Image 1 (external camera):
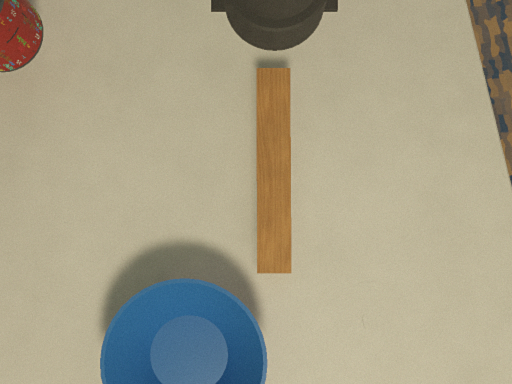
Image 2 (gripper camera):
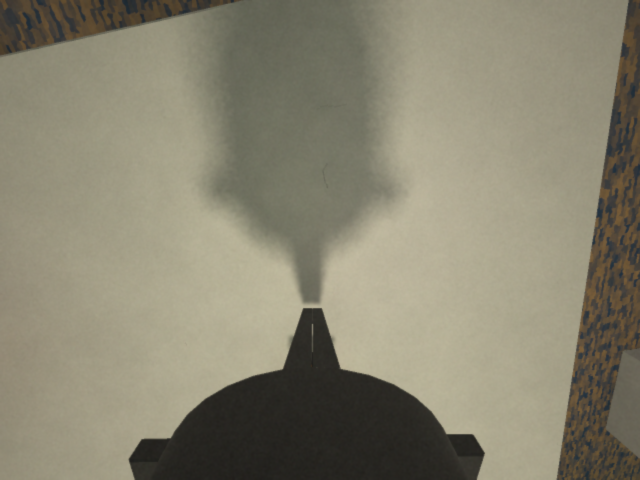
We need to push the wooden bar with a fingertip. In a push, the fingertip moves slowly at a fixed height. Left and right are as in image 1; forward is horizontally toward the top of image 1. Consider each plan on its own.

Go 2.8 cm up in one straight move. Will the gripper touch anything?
No.

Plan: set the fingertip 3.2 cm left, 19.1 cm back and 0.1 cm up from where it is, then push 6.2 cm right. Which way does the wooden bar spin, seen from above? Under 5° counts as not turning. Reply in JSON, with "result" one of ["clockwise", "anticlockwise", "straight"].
{"result": "anticlockwise"}

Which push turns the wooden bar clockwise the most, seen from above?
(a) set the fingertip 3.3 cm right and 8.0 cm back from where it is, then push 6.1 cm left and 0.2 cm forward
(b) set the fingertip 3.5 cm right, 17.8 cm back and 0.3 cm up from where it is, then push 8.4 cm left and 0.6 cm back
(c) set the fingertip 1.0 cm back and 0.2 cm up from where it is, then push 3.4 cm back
(b)

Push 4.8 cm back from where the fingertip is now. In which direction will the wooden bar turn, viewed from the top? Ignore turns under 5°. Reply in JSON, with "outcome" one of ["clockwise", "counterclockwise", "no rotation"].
{"outcome": "no rotation"}

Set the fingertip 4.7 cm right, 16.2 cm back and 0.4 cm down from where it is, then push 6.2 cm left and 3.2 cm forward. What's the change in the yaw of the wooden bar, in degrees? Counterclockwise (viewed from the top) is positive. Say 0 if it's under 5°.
-14

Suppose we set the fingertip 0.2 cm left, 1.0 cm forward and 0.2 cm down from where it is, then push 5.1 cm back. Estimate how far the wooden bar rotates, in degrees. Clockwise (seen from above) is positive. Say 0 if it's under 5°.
0
